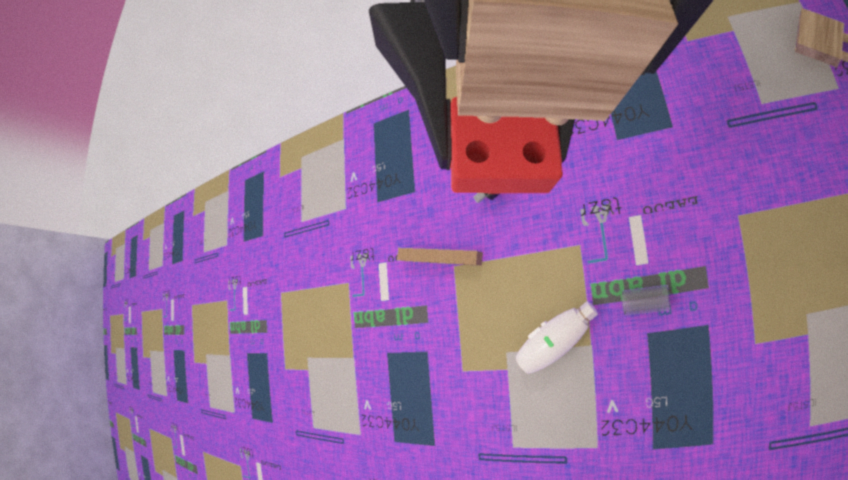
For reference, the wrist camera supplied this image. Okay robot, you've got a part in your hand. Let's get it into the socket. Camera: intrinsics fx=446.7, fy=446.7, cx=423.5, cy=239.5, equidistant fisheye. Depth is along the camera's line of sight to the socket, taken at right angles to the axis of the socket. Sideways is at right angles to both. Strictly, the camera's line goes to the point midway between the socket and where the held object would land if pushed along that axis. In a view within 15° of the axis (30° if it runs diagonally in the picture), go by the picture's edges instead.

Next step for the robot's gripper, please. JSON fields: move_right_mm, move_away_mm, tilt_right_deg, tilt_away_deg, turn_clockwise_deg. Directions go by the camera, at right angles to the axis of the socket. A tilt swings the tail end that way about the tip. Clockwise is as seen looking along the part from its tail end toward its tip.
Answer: {"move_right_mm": 0.0, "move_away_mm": -0.1, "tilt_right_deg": 0, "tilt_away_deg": 0, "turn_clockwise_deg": 0}

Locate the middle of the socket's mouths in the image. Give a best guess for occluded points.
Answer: (506, 151)

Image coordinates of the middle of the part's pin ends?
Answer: (522, 112)

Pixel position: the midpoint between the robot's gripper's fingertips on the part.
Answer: (549, 47)

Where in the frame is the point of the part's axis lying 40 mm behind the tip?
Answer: (560, 19)

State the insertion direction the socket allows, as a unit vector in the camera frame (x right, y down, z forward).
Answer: [0.00, 0.22, 0.98]

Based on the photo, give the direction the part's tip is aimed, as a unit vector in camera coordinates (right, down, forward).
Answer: [0.00, 0.22, 0.98]

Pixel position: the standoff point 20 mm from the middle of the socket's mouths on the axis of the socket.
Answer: (517, 124)

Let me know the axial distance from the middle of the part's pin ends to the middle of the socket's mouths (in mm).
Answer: 26.7 mm

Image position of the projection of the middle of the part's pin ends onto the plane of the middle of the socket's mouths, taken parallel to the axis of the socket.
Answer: (506, 151)

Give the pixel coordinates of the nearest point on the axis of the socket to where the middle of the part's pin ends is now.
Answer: (522, 113)
